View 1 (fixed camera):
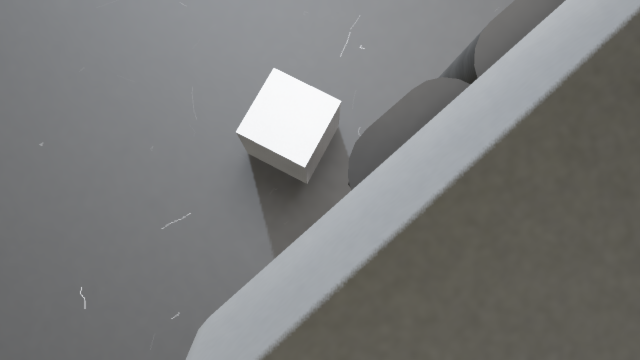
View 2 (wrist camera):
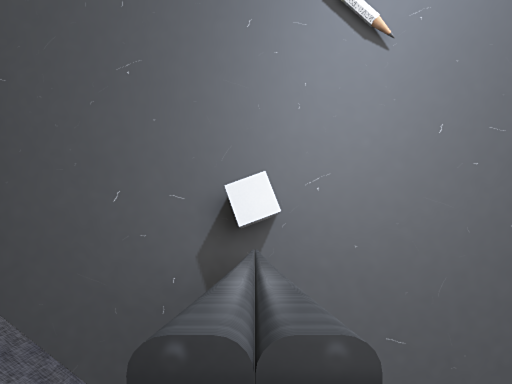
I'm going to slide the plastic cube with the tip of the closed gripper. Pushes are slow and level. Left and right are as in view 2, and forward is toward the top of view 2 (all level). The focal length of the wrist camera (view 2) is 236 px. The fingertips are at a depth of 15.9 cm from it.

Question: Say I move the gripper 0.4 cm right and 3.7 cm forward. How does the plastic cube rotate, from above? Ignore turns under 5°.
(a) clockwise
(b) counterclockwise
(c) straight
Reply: b

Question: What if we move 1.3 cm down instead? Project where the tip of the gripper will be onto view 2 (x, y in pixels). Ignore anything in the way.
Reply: (254, 255)

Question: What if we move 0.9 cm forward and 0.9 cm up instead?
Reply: (254, 244)
